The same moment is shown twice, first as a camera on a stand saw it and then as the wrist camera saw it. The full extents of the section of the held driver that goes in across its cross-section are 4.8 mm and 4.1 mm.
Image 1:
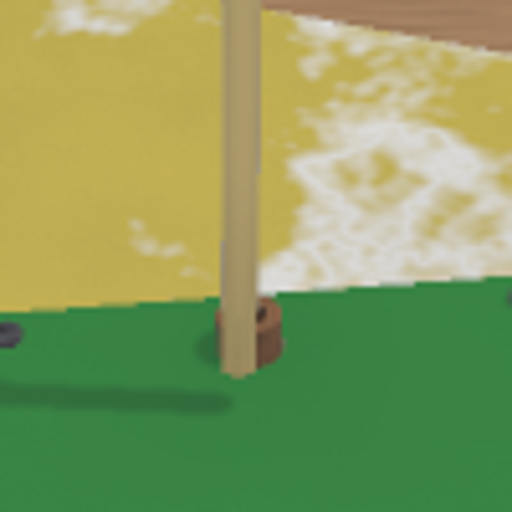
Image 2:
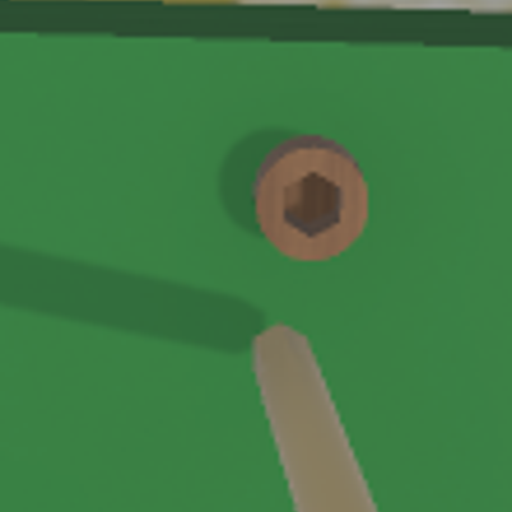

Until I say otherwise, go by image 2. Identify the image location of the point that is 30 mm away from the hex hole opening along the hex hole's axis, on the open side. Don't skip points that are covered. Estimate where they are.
(333,288)
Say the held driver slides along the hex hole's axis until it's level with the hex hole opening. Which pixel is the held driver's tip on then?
(279,350)
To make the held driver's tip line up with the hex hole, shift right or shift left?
right
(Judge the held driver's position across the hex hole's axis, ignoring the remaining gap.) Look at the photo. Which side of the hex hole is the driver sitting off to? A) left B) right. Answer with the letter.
A
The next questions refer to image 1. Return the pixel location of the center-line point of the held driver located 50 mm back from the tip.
(242,49)
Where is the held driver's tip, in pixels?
(238,368)
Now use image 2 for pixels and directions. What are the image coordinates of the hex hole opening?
(312,204)
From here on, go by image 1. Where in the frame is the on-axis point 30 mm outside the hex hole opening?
(239,128)
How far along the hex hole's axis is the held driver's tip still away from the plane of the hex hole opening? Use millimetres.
0.2 mm
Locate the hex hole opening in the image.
(248,314)
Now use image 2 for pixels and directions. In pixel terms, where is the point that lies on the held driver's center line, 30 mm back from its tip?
(316,456)
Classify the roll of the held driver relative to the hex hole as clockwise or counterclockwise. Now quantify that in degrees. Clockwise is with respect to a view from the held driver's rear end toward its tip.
0 degrees
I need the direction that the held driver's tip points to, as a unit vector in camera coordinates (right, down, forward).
[-0.05, -0.38, 0.92]
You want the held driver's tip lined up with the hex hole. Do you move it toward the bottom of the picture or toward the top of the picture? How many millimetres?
up, 11.5 mm
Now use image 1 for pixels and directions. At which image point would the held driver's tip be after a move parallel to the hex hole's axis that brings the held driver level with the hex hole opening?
(238,369)
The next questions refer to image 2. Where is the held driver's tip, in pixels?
(279,351)
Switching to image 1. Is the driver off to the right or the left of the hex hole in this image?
The left
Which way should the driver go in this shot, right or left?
It should go right.
